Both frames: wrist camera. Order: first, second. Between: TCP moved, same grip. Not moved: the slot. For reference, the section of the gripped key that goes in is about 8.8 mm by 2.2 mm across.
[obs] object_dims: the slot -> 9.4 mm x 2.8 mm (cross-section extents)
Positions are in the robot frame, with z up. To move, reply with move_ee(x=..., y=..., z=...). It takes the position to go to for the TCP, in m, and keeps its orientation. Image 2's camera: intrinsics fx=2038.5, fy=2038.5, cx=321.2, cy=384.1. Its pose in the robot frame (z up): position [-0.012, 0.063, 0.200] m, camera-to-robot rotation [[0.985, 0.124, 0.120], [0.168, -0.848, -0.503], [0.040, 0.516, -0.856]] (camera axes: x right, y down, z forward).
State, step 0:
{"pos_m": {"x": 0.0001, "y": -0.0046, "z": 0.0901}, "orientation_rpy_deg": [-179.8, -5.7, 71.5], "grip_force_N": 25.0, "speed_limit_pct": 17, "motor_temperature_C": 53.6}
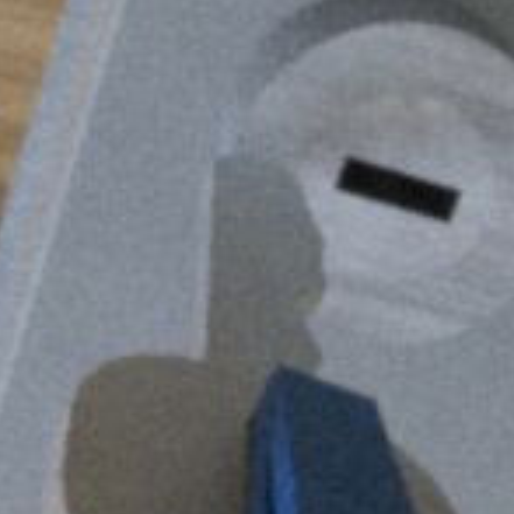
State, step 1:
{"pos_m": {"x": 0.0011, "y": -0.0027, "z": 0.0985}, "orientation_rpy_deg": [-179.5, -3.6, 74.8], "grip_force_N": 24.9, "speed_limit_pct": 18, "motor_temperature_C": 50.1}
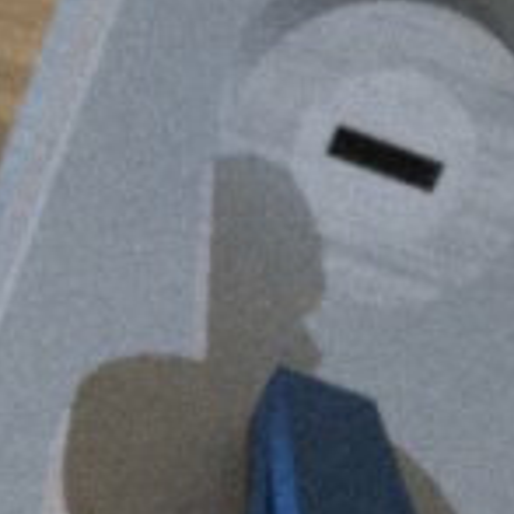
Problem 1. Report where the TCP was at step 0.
{"x": 0.0001, "y": -0.0046, "z": 0.0901}
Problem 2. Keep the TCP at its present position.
move_ee(x=0.0011, y=-0.0027, z=0.0985)
